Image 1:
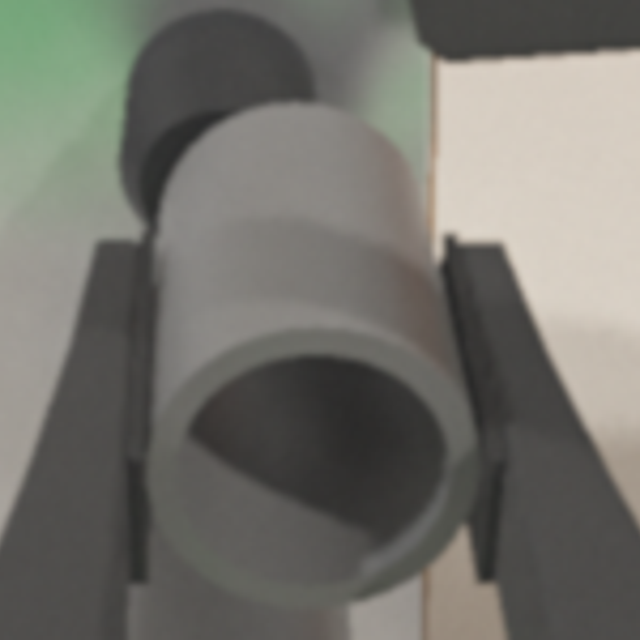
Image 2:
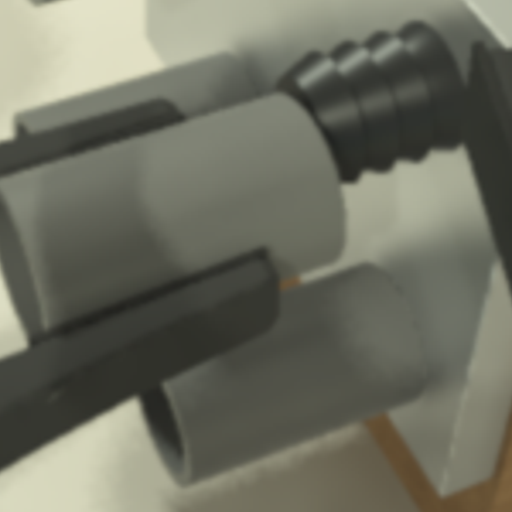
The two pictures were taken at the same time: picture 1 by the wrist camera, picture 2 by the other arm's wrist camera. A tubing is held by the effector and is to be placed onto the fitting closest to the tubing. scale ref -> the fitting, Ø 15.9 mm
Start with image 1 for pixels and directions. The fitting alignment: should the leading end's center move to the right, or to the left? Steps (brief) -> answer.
Leading end at (292, 225), fitting at (221, 187)
Gap along the axis ≈ 1.7 mm
Pushed straight on, it lands at (292, 215)
Its miss has a component of 68.7 px to the right
Scale that way ≈ 13.32 px/mm
Offset = 68.7 / 13.32 = 5.2 mm
Answer: left
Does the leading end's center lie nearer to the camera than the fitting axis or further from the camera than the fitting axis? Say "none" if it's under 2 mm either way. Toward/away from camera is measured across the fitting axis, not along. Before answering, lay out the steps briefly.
Image 1: leading end at (292, 225), fitting at (221, 187)
Image 2: leading end at (305, 178), fitting at (298, 127)
Let g be the gap along the axis, d the offset away from image 1's camera, and s the offset to the right in image 1
s ≈ 5.2 mm
In image 1 it looks 2.9 mm out along the axis: 0.42 g + 0.91 d - 0.04 s = 2.9
In image 2 it looks 1.1 mm out along the axis: 0.93 g + 0.27 d - 0.24 s = 1.1
Solving: g = 1.8 mm, d = 2.6 mm
Answer: further
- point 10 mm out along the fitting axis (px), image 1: (222, 246)
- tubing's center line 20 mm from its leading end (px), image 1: (303, 357)
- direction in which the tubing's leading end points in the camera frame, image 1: [0.00, -0.47, 0.88]
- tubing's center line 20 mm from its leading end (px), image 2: (139, 232)
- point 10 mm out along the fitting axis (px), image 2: (218, 153)
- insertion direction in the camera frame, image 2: [0.92, -0.28, 0.28]
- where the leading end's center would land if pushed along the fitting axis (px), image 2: (318, 174)
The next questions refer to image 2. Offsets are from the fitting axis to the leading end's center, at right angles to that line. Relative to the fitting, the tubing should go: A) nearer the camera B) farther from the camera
B
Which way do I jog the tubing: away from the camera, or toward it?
away
